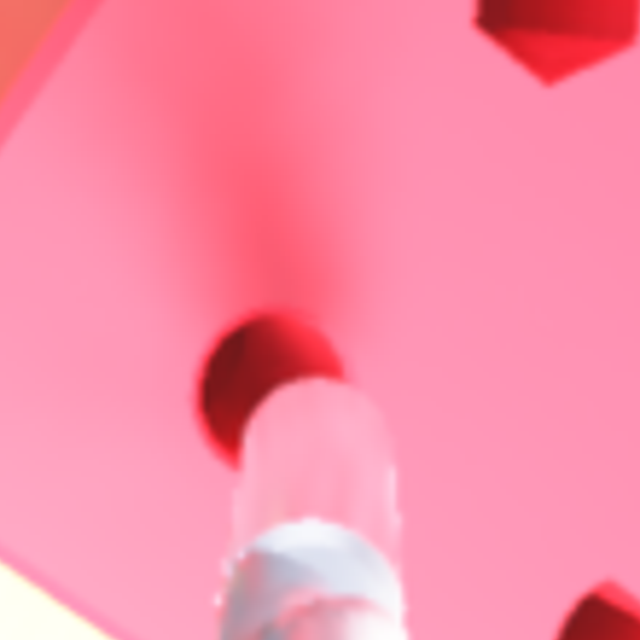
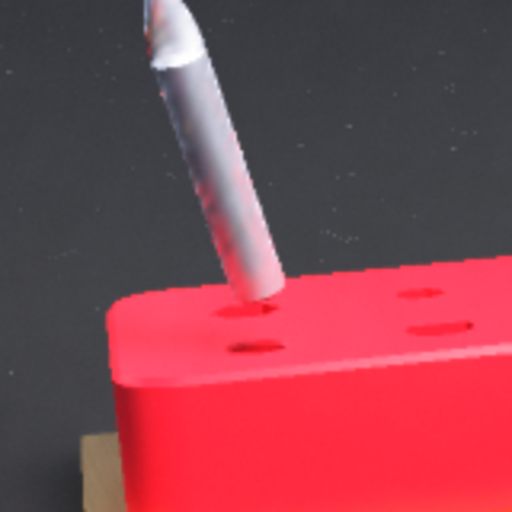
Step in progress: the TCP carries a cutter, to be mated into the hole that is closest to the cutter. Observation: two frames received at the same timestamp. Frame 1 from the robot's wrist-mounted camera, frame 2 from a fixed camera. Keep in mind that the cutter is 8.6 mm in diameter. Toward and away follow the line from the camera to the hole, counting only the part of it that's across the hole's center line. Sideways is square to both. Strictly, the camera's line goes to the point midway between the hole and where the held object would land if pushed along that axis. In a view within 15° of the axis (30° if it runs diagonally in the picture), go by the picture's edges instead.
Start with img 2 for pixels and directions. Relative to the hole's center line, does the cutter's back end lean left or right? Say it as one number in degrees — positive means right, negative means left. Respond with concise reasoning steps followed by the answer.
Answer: Leading end at (260, 293)
30 mm back along its center line: (202, 124)
If it were straight, that would be at (243, 106)
The difference has a component of 42.2 px left
At about 6.5 px/mm, that's 42.2 / 6.5 = 6.5 mm
Its back end leans asin(6.5 / 30) = 13° that way, so its leading end points right
=> -13
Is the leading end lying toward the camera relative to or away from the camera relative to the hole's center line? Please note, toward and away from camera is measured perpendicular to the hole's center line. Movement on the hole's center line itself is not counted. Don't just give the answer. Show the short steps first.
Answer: Img 2: leading end at (260, 293), hole at (256, 346)
Img 1: leading end at (318, 451), hole at (274, 393)
Let g be the gap along the axis, d the offset away from img 2's camera, and s the offset to the right in img 2
s ≈ 1.4 mm
In img 2 it looks 8.3 mm out along the axis: 0.98 g + 0.21 d = 8.3
In img 1 it looks 1.8 mm across the axis (down is positive): -0.98 d + 0.2 s = 1.8
Solving: g = 8.8 mm, d = -1.6 mm
=> toward
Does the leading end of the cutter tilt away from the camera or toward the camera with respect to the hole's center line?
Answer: away
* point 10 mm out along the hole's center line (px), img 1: (322, 417)
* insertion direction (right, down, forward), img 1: [-0.26, -0.28, 0.92]
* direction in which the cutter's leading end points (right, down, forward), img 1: [0.03, -0.31, 0.95]
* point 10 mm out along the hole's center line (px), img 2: (251, 285)
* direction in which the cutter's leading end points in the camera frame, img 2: [0.23, 0.86, 0.45]
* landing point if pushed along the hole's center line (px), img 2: (266, 347)
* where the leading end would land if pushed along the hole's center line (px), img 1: (276, 428)
